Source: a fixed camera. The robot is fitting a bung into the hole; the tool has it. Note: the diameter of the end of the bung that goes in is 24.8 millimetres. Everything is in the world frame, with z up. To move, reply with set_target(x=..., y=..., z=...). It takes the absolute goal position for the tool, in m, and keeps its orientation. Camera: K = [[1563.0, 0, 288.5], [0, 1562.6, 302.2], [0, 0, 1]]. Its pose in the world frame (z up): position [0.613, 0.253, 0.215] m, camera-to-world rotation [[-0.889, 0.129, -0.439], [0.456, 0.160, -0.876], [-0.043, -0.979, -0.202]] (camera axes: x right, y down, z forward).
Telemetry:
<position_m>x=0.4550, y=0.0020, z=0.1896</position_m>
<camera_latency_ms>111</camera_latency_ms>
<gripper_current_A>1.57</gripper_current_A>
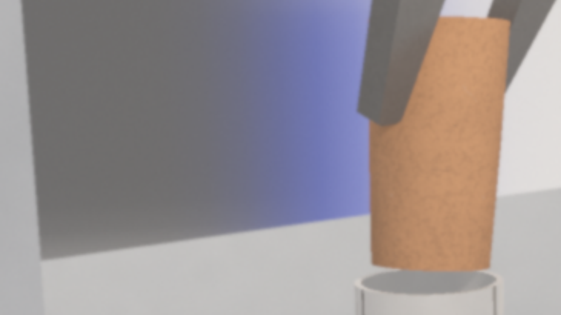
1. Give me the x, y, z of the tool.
x=0.4550, y=0.0020, z=0.1896
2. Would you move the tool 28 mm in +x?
set_target(x=0.4830, y=0.0020, z=0.1896)
